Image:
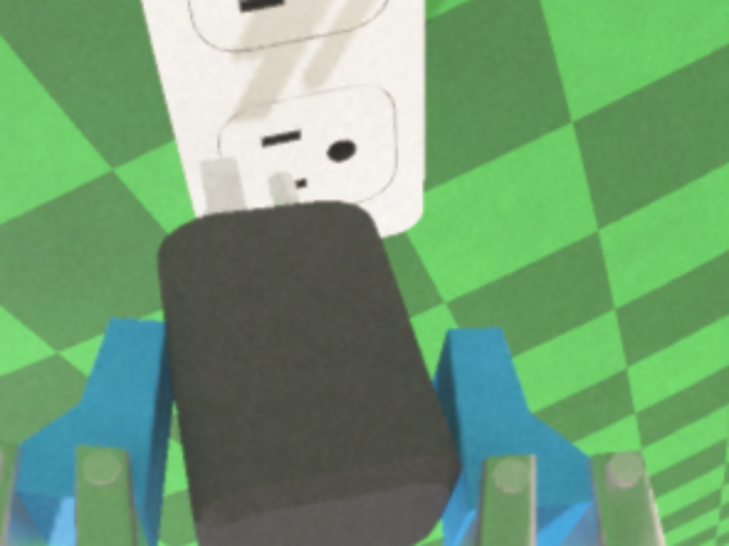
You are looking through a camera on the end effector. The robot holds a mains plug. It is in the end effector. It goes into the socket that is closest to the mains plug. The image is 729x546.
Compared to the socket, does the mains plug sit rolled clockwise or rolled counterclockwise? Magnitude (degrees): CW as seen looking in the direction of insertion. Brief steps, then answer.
Across its leading end, its midline runs from (201, 187) to (292, 177)
Matched to the socket, that would run from (201, 192) to (292, 173)
So it's rolled about 7° clockwise
=> clockwise, 7 degrees

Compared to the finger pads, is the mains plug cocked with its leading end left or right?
left

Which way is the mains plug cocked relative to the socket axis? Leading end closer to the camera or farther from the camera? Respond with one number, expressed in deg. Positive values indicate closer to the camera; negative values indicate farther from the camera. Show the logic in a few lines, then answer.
If it were straight, the mains plug would be seen about 45° from end-on
It's seen about 47° from end-on
Its tail end leans 47 - 45 = 2° farther from the camera, so its leading end points closer to the camera
=> 2

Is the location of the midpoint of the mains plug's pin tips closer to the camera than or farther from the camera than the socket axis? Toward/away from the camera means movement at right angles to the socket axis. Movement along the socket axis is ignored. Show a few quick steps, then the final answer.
Leading end at (247, 182), socket at (311, 157)
Gap along the axis ≈ 7.5 mm
Pushed straight in, it lands at (240, 154)
Its miss has a component of 22.5 px closer to the camera
Scale that way ≈ 3.88 px/mm
Offset = 22.5 / 3.88 = 5.8 mm
=> closer
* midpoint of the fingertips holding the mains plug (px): (304, 362)
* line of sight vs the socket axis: 45 degrees
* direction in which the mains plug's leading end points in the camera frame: [-0.22, -0.64, 0.74]
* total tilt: 1 degree
